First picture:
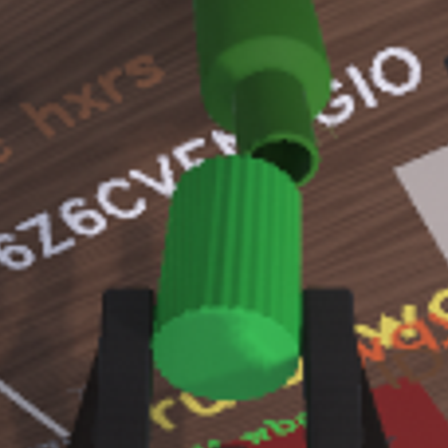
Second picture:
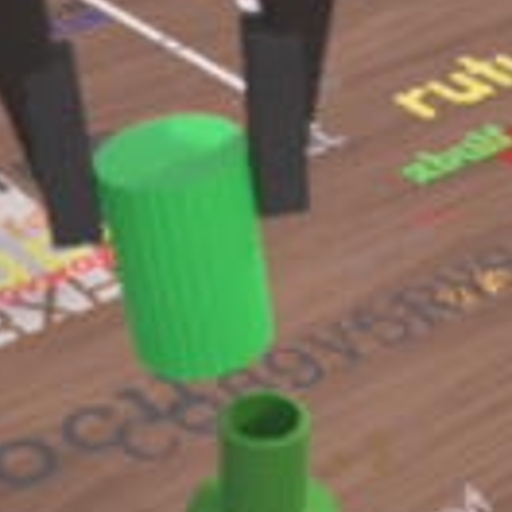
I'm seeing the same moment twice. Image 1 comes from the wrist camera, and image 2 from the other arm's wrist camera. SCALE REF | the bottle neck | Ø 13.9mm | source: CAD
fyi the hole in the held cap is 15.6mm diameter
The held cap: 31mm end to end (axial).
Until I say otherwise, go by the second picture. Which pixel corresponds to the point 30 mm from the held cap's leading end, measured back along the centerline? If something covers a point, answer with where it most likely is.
[168, 154]
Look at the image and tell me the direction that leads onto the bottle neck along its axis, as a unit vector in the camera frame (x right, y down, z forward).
[0.03, 0.75, 0.66]
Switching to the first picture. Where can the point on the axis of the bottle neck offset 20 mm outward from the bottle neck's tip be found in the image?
[294, 251]
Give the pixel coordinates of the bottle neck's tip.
[279, 164]
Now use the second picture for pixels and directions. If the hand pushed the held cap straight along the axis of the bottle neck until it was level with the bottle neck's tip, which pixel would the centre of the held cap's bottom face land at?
[204, 405]
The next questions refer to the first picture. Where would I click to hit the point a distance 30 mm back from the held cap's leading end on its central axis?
[225, 353]
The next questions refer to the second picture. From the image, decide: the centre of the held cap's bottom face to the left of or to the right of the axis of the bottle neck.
left
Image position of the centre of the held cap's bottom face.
[202, 336]
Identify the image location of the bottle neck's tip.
[263, 416]
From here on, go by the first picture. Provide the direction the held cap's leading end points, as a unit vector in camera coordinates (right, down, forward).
[0.05, -0.69, 0.72]
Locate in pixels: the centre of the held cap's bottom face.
[236, 204]
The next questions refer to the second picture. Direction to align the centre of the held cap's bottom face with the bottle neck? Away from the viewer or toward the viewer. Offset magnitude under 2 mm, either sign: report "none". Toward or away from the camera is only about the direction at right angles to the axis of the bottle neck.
toward
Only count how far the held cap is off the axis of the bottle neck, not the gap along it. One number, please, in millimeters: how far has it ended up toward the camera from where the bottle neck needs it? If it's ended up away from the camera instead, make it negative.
-2.8 mm
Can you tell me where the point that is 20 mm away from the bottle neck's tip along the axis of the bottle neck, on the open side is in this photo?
[265, 309]
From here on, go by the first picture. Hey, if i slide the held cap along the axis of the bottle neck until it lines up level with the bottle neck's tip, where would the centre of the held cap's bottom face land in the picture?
[229, 149]
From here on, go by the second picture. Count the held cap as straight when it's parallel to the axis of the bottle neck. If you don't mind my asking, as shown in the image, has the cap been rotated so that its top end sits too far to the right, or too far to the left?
Its top end sits 8° too far to the left.
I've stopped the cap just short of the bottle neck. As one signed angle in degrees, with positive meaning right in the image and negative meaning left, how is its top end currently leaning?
-8°
